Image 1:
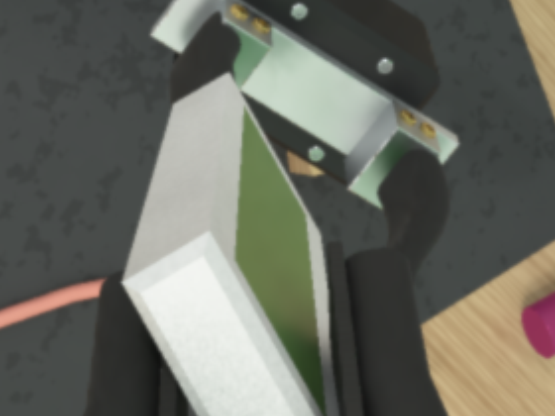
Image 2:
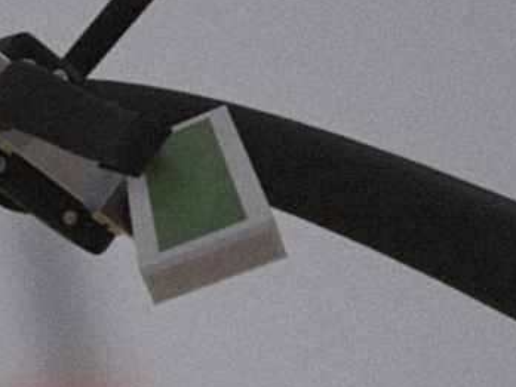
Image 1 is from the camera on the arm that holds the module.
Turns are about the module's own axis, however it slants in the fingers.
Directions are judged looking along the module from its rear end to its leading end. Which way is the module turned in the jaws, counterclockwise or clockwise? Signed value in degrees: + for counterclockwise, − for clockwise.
+27
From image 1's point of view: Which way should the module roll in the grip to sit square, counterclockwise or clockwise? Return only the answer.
clockwise
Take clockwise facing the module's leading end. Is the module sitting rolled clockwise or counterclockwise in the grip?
clockwise
